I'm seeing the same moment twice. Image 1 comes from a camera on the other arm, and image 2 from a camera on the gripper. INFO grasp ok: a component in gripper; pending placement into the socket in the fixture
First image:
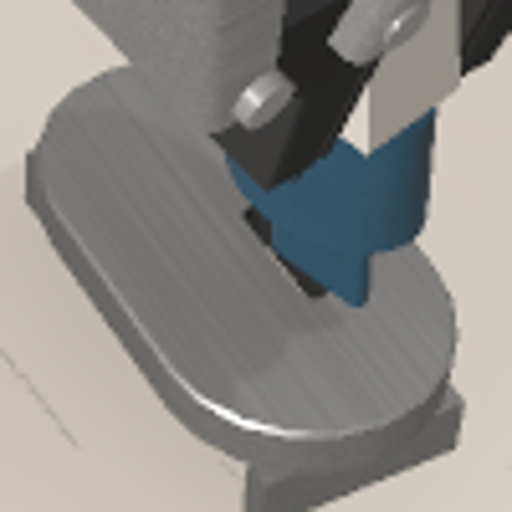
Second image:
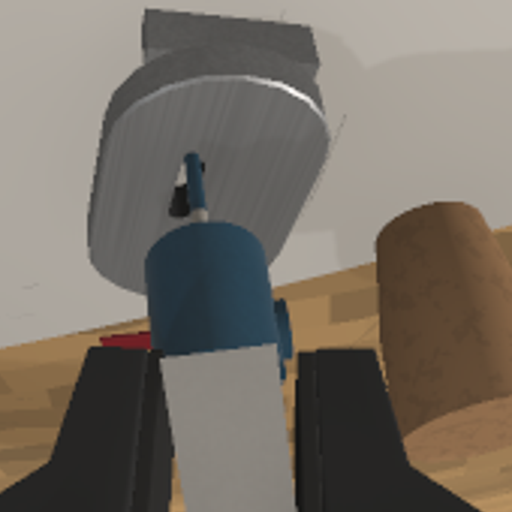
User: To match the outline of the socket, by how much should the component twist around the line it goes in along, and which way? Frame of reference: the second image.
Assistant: Clockwise, 15°.
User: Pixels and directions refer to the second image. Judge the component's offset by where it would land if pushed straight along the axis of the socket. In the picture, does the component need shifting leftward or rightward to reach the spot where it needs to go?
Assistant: It needs shifting leftward.
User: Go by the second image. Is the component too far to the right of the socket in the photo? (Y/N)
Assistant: Y
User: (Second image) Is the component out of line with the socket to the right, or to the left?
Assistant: right
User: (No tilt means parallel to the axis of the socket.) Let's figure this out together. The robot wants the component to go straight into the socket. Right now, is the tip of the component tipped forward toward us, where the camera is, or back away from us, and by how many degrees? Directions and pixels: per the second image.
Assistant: Forward toward us, 3 degrees.
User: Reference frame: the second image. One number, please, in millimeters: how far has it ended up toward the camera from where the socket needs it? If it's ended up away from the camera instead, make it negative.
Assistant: +4.9 mm
